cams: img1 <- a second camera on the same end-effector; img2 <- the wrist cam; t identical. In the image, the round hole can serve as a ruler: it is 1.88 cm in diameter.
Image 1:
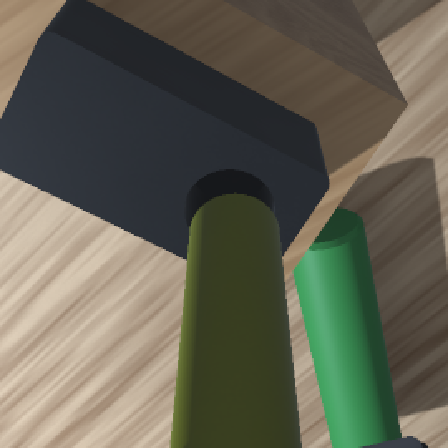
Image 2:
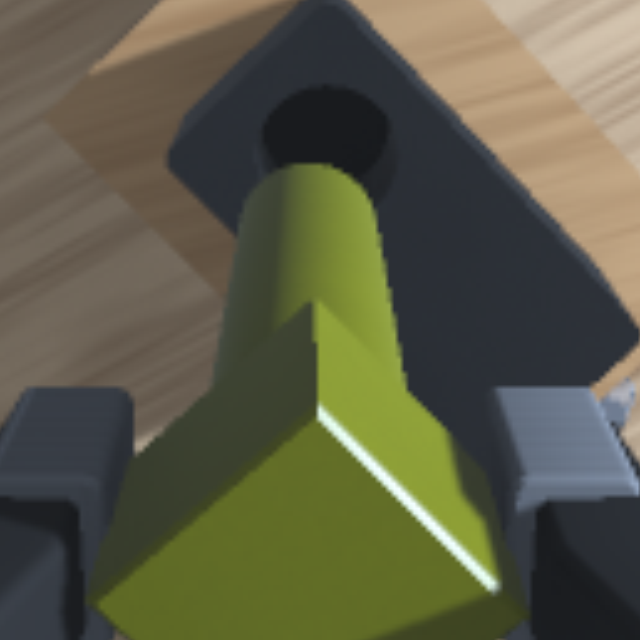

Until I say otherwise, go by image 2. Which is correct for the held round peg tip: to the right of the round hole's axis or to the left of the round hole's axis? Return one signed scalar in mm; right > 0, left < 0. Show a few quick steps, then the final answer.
Leading end at (307, 227), round hole at (327, 155)
Gap along the axis ≈ 18.9 mm
Pushed straight in, it lands at (307, 192)
Its miss has a component of 19.3 px left
Scale that way ≈ 7.58 px/mm
Offset = 19.3 / 7.58 = 2.5 mm
So: -2.5
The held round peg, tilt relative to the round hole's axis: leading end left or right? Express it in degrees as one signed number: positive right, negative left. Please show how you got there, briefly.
Leading end at (307, 227)
50 mm back along its center line: (308, 365)
If it were straight, that would be at (308, 365)
The difference has a component of 0.0 px left
At about 11.29 px/mm, that's 0.0 / 11.29 = 0.0 mm
Its tail end leans asin(0.0 / 50) = 0° that way
So: 0
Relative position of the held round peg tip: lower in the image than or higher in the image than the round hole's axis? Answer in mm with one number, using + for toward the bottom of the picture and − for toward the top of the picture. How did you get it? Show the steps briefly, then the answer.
Leading end at (307, 227), round hole at (327, 155)
Gap along the axis ≈ 18.9 mm
Pushed straight in, it lands at (307, 192)
Its miss has a component of 37.0 px toward the bottom of the picture
Scale that way ≈ 7.41 px/mm
Offset = 37.0 / 7.41 = 5.0 mm
So: +5.0
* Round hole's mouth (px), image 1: (229, 210)
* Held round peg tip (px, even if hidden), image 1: (234, 230)
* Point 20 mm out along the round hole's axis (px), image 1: (229, 259)
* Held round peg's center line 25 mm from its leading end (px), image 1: (235, 306)
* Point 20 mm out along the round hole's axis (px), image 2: (329, 189)
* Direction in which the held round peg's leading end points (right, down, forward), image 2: [0.00, -0.25, 0.97]
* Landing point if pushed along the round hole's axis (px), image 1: (234, 186)
